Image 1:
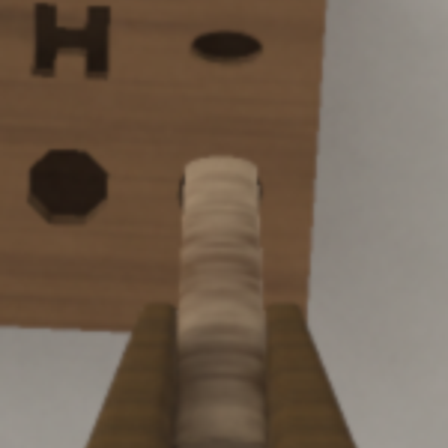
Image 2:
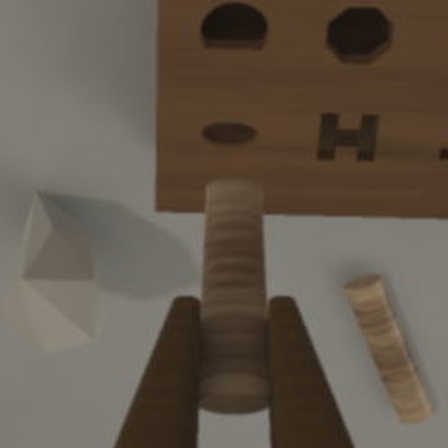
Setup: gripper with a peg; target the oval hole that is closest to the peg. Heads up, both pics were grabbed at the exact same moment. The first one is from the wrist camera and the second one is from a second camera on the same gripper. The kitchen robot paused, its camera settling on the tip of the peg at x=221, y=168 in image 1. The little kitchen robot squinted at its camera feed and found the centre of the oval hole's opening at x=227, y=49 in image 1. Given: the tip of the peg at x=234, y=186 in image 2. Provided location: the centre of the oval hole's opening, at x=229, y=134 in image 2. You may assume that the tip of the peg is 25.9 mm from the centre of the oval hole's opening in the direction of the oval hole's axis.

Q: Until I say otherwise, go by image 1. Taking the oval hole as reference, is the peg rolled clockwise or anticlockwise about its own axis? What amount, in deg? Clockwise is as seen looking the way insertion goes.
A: 2 degrees anticlockwise
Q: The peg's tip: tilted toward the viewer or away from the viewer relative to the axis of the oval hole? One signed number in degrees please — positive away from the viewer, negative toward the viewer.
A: -8
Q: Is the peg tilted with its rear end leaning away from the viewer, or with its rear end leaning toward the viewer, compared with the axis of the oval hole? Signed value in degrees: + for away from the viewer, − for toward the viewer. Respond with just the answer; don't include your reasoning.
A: 8
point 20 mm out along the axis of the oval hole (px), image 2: x=230, y=200
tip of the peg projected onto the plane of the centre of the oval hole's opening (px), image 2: x=232, y=102
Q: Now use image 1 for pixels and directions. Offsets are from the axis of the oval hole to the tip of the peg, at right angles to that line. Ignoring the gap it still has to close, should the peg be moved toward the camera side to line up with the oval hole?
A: Yes
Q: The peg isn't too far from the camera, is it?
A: Yes, it is.
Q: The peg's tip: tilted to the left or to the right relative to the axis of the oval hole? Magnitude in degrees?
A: 1 degree left
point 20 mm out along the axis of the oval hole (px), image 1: x=225, y=97
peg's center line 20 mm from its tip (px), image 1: x=221, y=257
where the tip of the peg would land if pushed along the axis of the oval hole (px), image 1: x=223, y=97
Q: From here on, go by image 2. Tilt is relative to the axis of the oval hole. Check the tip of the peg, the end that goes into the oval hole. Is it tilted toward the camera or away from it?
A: Away from it
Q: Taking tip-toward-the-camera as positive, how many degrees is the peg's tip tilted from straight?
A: -8 degrees
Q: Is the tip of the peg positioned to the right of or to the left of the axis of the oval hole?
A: right
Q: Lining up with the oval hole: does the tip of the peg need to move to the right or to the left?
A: left
